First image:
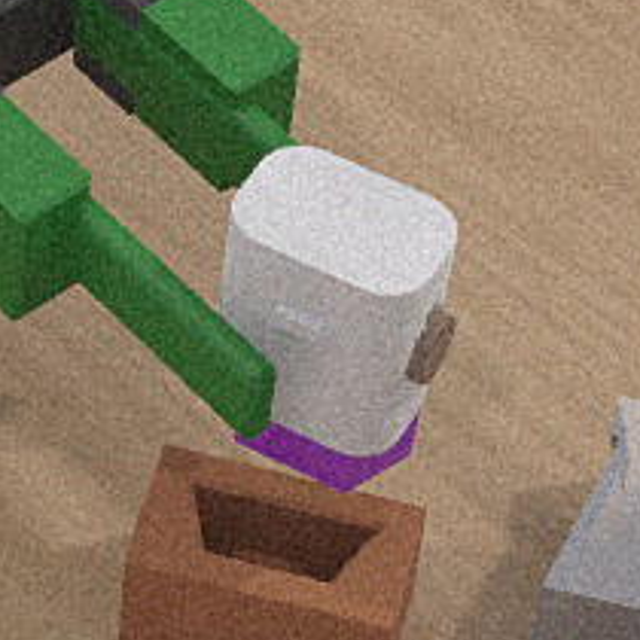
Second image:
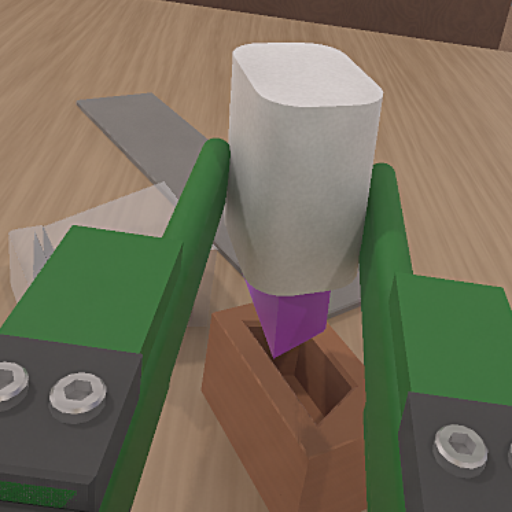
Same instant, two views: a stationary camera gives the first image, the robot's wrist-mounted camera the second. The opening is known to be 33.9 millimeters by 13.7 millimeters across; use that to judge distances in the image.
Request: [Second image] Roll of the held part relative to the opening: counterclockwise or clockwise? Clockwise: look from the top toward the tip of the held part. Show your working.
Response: Across its tip, its midline runs from x=255, y=308 to x=308, y=300
Matched to the opening, that would run from x=257, y=312 to x=305, y=296
So it's rolled about 14° clockwise
=> clockwise
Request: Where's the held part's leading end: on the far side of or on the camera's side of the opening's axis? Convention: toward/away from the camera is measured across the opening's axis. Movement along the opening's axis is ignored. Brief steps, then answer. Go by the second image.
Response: The second image: tip at x=282, y=304, opening at x=304, y=360
The first image: tip at x=306, y=444, opening at x=276, y=533
Let g be the gap along the axis, d the offset away from the second image's camera, and s the offset to the right in the second image
s ≈ -7.7 mm
In the second image it looks 10.7 mm out along the axis: 0.75 g + 0.66 d + 0.02 s = 10.7
In the first image it looks 16.0 mm out along the axis: 0.58 g - 0.6 d - 0.56 s = 16.0
Solving: g = 17.1 mm, d = -3.0 mm
=> camera's side
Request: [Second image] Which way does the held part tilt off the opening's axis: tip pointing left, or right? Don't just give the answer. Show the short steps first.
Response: Tip at x=282, y=304
50 mm back along its center line: x=301, y=104
If it were straight, that would be at x=319, y=104
The difference has a component of 17.4 px left
At about 4.92 px/mm, that's 17.4 / 4.92 = 3.5 mm
Its top leans asin(3.5 / 50) = 4° that way, so its tip points right
=> right
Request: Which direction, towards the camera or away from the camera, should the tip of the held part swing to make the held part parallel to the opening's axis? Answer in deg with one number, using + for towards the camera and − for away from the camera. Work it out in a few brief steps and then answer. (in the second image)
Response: If it were straight, the held part would be seen about 52° from end-on
It's seen about 51° from end-on
Its top leans 52 - 51 = 1° towards the camera, so its tip points away from the camera
=> +1
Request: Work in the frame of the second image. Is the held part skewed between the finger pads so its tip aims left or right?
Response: right
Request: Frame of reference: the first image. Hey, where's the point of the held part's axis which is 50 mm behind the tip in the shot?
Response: x=339, y=249
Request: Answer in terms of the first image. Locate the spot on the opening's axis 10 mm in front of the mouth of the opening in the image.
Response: x=279, y=500
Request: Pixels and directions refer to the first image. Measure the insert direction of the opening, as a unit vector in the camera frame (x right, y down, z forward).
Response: [0.02, 0.63, 0.78]
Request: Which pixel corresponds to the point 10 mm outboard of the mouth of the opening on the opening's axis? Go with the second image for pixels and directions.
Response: x=311, y=327
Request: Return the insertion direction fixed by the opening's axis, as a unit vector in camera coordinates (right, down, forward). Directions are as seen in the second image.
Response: [-0.17, 0.92, 0.35]
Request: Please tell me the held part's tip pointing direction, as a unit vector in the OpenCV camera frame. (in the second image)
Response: [-0.10, 0.92, 0.38]
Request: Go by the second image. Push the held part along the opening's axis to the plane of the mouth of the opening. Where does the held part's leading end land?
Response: x=271, y=363
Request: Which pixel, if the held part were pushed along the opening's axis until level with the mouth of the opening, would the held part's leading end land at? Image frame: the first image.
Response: x=300, y=501
